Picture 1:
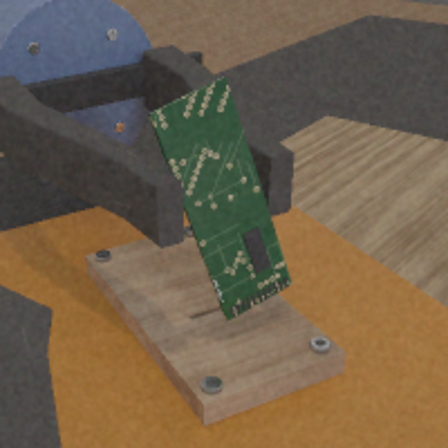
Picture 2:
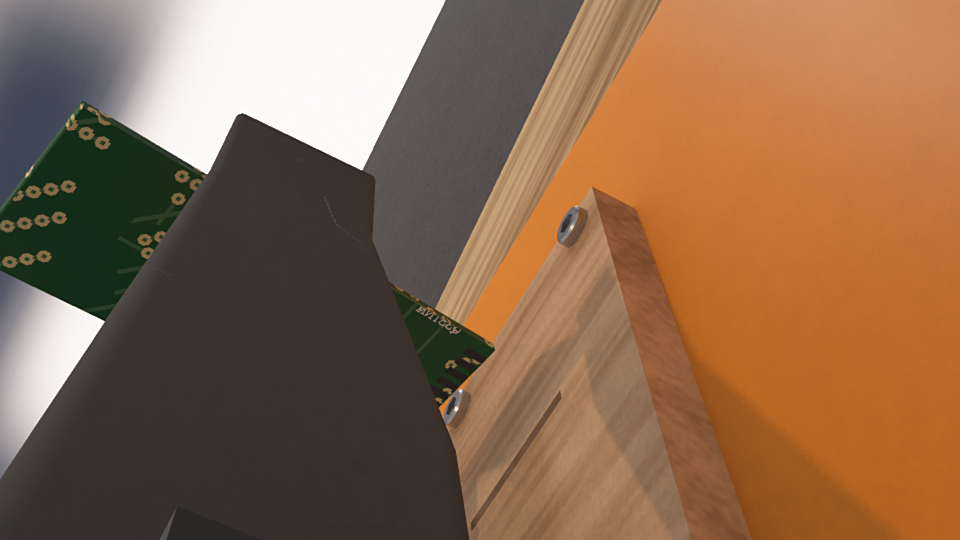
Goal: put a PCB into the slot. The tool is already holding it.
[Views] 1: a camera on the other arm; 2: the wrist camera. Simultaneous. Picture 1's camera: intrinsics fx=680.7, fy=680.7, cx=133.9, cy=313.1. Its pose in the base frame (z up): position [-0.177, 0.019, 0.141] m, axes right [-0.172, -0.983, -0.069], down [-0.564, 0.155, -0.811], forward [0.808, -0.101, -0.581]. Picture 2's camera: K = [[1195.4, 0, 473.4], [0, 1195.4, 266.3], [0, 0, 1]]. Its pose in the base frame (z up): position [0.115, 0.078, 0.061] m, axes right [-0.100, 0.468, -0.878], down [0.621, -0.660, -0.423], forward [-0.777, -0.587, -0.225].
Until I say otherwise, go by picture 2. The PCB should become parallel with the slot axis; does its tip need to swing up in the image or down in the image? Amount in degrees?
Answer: Up, 3 deg
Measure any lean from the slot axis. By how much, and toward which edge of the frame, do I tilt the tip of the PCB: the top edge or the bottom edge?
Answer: 3° toward the top edge
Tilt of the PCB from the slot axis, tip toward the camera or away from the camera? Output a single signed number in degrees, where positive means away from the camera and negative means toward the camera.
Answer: 20
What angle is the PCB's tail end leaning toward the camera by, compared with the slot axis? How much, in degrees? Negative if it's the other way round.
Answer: 20
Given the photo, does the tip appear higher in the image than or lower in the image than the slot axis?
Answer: Higher
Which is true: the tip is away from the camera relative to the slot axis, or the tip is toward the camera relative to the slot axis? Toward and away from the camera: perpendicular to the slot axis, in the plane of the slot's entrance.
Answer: Away
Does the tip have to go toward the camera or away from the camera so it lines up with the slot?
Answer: Toward
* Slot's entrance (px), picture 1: (223,307)
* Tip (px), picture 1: (259,302)
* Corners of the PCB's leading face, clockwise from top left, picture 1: (225,320), (290,283), (292,284), (228,321)
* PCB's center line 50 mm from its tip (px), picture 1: (207,153)
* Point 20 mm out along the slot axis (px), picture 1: (223,255)
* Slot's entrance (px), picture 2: (514,462)
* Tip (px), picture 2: (440,402)
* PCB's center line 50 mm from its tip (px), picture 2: (148,246)
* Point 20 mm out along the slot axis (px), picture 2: (384,404)
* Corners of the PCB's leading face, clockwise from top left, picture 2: (493,343), (496,350), (388,460), (386,452)
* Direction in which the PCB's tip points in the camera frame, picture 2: [0.72, 0.45, 0.53]
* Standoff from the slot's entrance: 9.2 mm
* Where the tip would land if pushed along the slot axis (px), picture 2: (495,427)
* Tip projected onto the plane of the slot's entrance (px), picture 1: (258,326)
